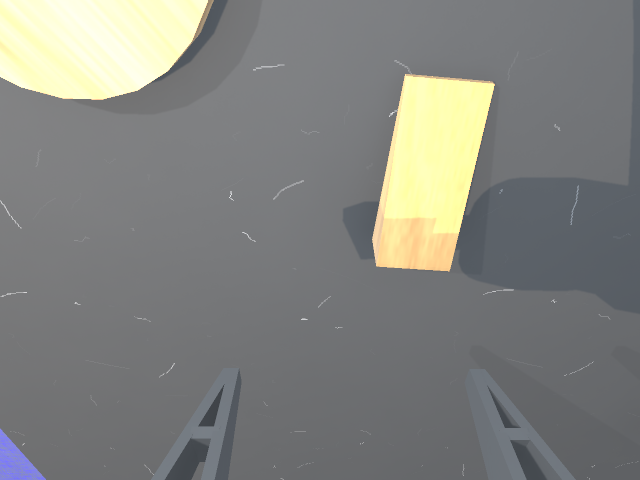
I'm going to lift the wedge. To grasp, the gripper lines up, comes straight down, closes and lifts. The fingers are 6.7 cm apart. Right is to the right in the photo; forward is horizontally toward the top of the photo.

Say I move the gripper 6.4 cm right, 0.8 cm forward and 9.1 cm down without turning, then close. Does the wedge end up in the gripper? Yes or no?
No

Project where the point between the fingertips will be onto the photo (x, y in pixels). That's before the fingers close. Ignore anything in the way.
[484, 191]

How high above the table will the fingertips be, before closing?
0.8 cm
